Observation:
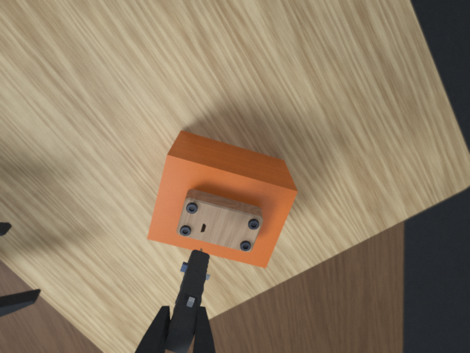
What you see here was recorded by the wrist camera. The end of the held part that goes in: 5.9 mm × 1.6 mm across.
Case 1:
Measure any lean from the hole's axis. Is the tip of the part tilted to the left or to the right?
The tip is tilted to the right.

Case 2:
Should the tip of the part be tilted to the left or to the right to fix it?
The tip should be tilted to the left.

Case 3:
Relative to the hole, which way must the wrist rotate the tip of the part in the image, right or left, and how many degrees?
Left, 3 degrees

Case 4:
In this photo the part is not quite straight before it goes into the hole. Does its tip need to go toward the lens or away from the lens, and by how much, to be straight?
Toward the lens, 2°

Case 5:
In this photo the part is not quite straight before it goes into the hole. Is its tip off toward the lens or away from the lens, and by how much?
Away from the lens, 2°

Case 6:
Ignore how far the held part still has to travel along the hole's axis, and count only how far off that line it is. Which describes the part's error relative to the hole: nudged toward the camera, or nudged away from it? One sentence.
It's nudged away from the camera.
